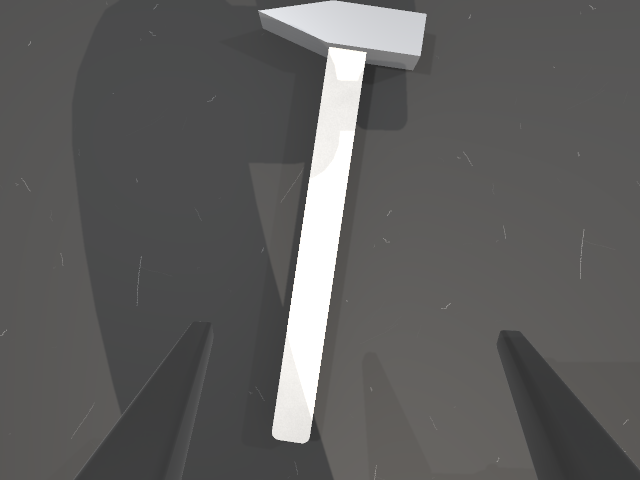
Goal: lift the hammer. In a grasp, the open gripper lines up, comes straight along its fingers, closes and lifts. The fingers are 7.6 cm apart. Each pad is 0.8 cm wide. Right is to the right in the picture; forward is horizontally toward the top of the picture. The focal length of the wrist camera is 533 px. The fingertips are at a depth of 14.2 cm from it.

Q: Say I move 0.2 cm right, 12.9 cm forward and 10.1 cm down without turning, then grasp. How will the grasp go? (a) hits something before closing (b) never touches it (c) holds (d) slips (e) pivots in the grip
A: b

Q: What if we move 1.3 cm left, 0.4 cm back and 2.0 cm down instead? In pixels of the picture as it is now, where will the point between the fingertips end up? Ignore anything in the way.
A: (306, 334)

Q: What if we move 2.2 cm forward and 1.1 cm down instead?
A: (352, 252)

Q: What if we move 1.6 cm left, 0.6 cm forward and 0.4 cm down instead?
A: (296, 310)

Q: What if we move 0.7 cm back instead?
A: (355, 359)

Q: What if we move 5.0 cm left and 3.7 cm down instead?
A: (199, 316)

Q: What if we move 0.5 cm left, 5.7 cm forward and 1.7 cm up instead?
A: (339, 104)
